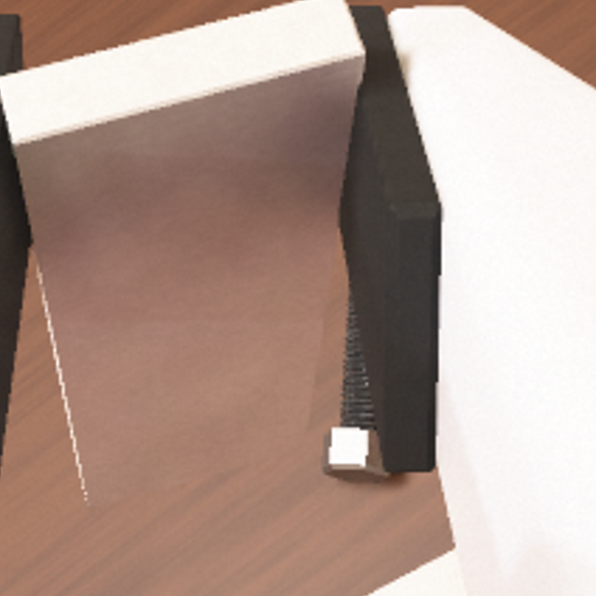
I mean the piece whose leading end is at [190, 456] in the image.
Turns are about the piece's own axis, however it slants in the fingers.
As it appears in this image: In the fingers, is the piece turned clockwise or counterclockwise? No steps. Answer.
Counterclockwise
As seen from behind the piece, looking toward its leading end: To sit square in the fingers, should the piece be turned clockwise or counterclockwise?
Clockwise
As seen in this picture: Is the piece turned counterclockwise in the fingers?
Yes
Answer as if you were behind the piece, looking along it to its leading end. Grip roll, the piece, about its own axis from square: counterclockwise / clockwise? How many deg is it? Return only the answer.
15° counterclockwise
